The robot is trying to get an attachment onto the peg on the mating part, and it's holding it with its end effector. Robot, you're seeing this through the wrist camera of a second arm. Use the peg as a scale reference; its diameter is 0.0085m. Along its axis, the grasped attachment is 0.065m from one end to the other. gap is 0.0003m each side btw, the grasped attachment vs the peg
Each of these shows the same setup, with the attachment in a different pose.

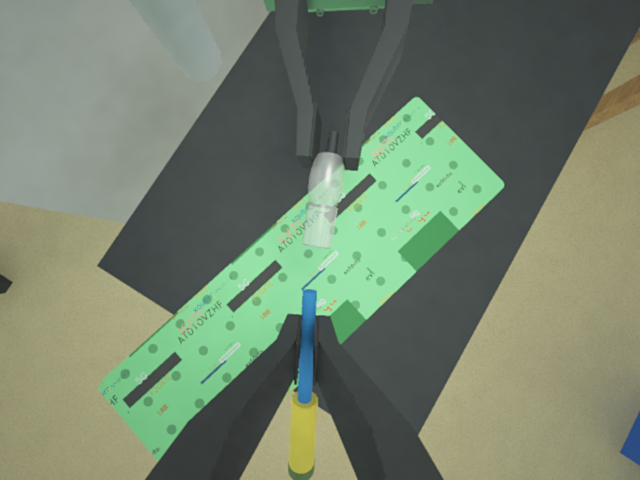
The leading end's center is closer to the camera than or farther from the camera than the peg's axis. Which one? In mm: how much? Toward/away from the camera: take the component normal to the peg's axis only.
2.5 mm farther
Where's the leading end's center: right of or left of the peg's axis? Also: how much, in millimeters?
2.5 mm right
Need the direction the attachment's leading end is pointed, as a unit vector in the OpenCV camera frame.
[-0.15, 0.99, 0.03]

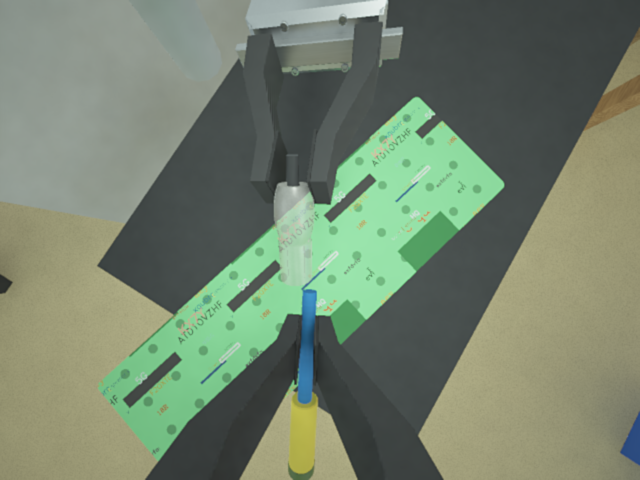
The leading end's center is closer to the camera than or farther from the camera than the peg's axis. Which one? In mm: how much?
2.4 mm closer
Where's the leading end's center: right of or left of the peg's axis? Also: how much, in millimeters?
7.9 mm left
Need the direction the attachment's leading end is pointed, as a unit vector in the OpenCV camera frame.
[-0.01, 0.91, 0.41]

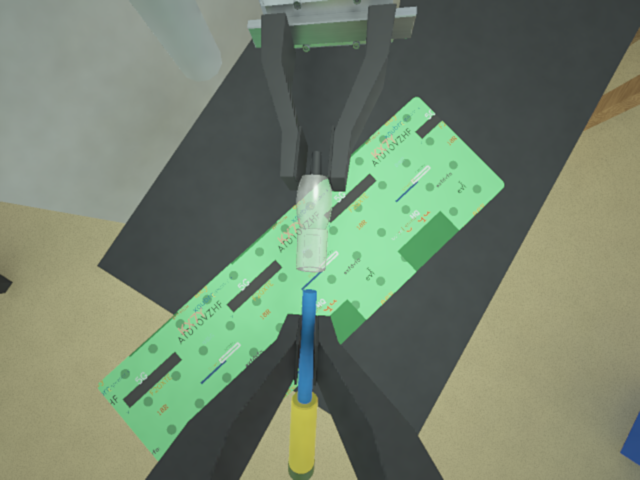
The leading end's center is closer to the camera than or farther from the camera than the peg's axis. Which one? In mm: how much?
0.0 mm
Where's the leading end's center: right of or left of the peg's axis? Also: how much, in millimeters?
0.0 mm
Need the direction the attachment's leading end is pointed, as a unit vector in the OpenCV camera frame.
[-0.05, 1.00, 0.07]

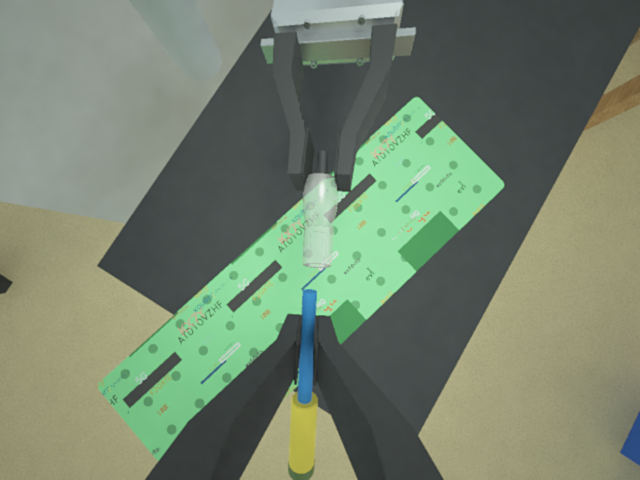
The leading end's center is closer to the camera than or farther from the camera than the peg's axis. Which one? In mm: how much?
4.0 mm farther
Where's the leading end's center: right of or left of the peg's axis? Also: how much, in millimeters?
3.4 mm right
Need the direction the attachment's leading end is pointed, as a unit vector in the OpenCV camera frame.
[-0.05, 1.00, 0.07]

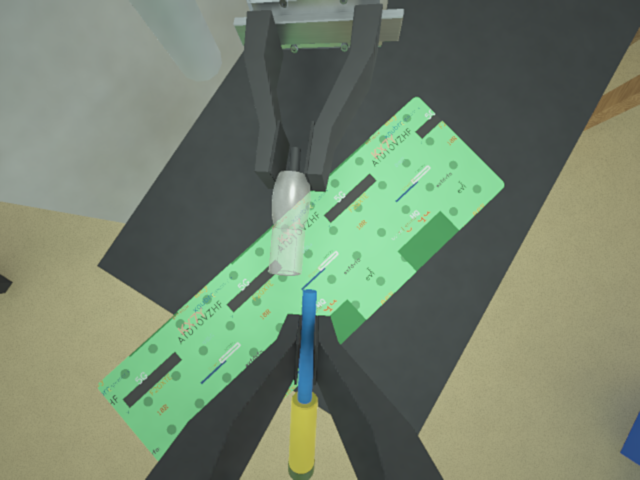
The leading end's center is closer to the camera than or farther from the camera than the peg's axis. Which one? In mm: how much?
9.0 mm closer
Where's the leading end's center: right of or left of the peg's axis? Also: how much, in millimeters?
14.0 mm left
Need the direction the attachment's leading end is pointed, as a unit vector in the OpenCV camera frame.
[-0.09, 1.00, 0.01]

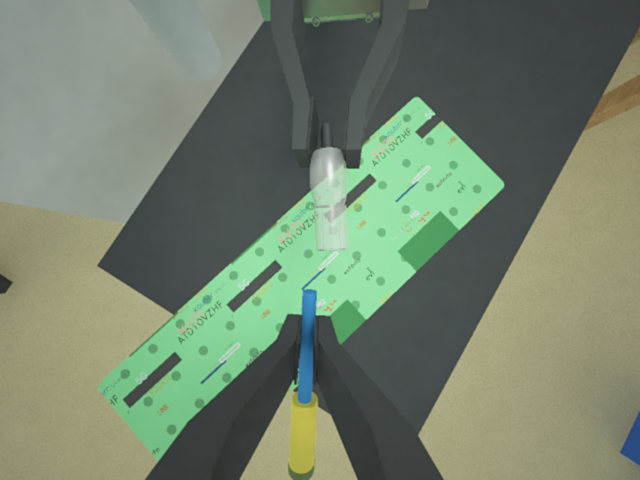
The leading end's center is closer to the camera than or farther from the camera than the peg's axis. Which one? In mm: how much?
6.3 mm closer
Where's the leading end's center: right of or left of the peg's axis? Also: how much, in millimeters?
11.2 mm right
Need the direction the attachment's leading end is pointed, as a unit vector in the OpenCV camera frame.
[0.05, 1.00, 0.05]
